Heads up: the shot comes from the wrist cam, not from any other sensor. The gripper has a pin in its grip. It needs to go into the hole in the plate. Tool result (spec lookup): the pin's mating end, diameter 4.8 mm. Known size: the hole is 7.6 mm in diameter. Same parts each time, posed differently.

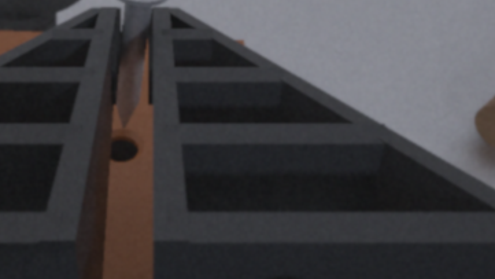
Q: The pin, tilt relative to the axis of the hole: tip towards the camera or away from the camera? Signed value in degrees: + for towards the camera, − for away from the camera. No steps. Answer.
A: -2

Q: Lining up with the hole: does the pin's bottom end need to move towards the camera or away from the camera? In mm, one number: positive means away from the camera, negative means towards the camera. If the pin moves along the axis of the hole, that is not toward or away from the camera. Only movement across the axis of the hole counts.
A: 7.2

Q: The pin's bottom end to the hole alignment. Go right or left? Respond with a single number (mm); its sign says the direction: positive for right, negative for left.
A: -0.5

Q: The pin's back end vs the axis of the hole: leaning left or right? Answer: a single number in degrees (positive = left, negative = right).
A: -5

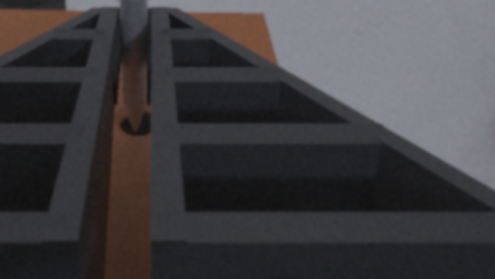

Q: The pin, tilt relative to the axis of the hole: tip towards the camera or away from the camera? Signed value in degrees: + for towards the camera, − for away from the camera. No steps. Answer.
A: 0

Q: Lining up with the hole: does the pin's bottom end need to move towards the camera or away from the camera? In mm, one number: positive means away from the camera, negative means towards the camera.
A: 4.2

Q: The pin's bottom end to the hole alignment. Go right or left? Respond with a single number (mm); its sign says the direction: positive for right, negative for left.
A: 0.6

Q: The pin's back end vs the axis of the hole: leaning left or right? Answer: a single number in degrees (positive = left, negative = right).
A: 0

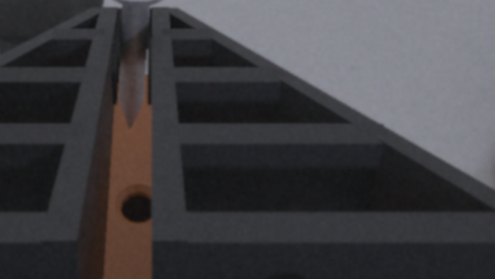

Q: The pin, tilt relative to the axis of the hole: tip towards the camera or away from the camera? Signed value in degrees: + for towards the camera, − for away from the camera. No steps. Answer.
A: 0

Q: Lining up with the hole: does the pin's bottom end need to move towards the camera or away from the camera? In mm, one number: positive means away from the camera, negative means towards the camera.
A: -1.5

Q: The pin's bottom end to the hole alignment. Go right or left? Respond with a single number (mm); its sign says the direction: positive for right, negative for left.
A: 1.4

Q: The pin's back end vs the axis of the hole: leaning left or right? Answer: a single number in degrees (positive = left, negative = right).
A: -3

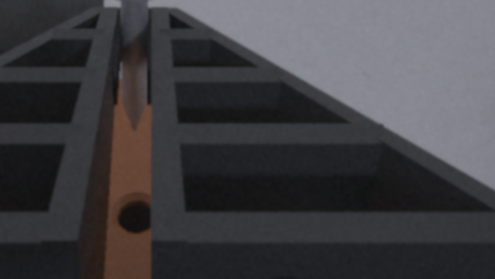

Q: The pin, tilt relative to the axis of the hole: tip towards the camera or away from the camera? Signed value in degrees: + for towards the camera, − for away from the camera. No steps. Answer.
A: 0

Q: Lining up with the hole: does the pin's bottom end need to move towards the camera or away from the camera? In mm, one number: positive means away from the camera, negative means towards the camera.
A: -6.5

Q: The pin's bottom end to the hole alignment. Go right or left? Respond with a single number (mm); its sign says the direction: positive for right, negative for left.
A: -0.5

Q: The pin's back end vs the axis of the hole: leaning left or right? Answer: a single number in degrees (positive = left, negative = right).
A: -2

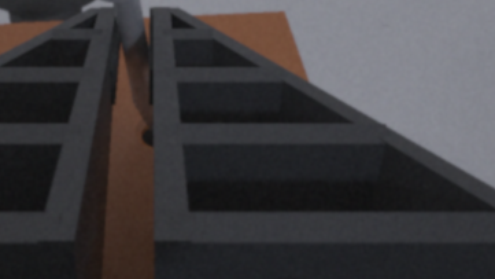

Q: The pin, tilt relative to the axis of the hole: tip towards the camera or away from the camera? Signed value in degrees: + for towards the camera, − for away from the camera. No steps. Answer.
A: 0

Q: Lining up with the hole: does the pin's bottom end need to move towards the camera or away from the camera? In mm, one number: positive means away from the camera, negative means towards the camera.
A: -0.2

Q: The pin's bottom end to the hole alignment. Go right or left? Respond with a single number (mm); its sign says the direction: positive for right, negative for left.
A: 1.7

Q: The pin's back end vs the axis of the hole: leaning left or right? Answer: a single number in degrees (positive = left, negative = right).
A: 5

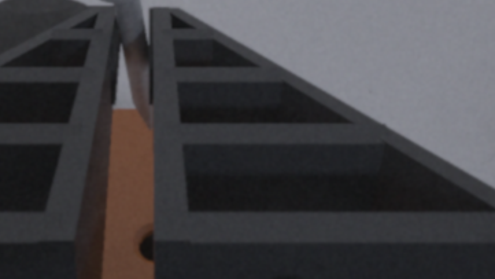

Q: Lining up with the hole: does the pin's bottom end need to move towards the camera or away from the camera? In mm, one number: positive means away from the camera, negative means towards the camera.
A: -3.8

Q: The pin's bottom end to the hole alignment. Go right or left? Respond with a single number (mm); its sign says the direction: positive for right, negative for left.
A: -0.3

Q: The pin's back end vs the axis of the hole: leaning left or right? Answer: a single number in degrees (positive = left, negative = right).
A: 5

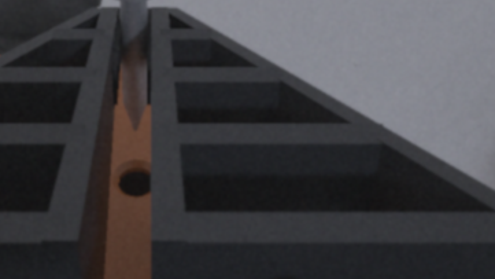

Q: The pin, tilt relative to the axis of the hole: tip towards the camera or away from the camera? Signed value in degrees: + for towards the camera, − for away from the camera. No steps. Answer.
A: 0

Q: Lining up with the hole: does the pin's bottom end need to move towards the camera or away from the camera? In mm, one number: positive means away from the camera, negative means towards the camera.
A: 0.0

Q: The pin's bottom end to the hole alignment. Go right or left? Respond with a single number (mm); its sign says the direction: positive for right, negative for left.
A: 0.0

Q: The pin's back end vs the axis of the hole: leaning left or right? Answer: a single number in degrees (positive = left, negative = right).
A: 0
